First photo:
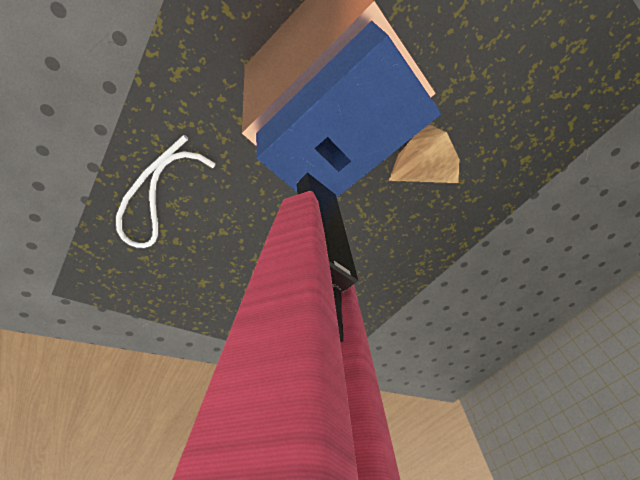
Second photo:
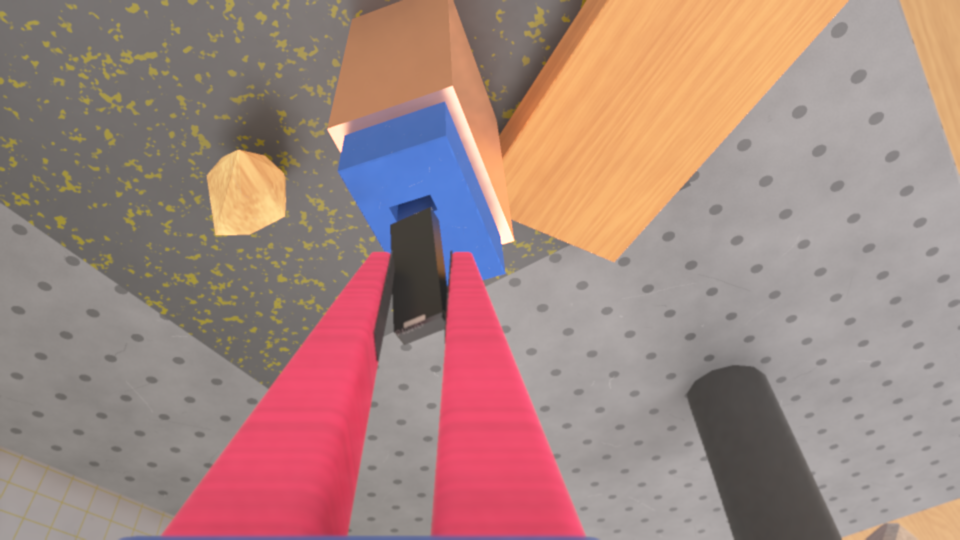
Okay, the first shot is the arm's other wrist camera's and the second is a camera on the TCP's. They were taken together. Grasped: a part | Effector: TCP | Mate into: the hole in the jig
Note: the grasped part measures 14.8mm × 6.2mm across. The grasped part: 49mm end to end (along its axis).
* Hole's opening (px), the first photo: (333, 155)
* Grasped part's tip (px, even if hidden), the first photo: (316, 188)
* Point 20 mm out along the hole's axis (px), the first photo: (341, 180)
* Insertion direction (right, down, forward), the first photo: [-0.13, -0.65, 0.75]
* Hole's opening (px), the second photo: (413, 208)
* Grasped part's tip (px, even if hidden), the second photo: (414, 220)
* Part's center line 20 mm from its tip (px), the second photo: (417, 260)
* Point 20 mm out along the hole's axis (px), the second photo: (412, 244)
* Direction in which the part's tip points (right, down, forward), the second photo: [-0.12, -0.66, 0.74]
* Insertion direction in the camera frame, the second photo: [-0.06, -0.67, 0.74]
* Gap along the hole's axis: 20.2 mm
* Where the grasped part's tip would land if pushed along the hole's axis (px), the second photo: (415, 185)
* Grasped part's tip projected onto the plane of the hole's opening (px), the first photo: (310, 162)
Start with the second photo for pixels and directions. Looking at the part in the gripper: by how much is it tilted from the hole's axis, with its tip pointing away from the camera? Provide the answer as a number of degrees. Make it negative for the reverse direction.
1.0
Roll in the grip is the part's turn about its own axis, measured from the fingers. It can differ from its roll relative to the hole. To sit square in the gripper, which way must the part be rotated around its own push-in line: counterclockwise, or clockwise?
It must be rotated clockwise, by 23.8 degrees.
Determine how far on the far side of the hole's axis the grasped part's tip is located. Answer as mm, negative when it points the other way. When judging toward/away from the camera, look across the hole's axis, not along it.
-10.2
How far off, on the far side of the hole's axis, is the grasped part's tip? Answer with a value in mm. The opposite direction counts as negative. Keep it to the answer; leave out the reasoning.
-10.2
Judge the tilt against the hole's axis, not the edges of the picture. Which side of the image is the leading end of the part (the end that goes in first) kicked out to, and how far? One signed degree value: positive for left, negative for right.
3.7°
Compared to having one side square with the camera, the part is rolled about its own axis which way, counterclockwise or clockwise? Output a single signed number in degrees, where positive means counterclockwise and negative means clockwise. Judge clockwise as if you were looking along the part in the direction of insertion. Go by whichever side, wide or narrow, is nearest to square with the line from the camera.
24.0
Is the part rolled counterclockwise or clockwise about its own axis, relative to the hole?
Counterclockwise
